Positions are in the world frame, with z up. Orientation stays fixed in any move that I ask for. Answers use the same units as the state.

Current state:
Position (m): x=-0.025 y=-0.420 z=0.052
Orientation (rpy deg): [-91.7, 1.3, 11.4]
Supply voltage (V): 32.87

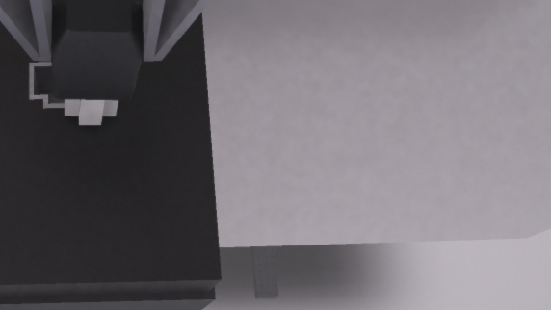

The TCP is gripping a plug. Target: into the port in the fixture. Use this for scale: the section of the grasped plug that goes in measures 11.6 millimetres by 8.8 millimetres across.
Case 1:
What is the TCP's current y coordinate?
-0.420 m
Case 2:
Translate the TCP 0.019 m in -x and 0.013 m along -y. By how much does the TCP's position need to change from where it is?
x=-0.019 y=-0.013 z=0.000
